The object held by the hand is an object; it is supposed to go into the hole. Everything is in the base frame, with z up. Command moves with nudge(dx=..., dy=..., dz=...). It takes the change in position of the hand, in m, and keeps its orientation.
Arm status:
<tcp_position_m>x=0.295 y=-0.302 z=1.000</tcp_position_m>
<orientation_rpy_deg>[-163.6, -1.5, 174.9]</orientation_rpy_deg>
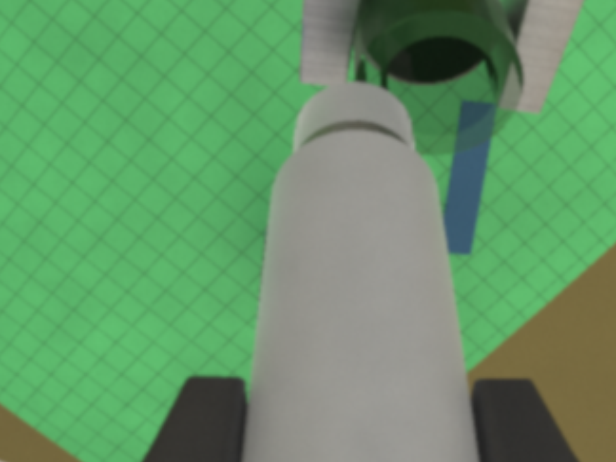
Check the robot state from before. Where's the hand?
x=0.295 y=-0.302 z=1.000
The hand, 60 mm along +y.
nudge(dx=0.000, dy=0.060, dz=0.000)
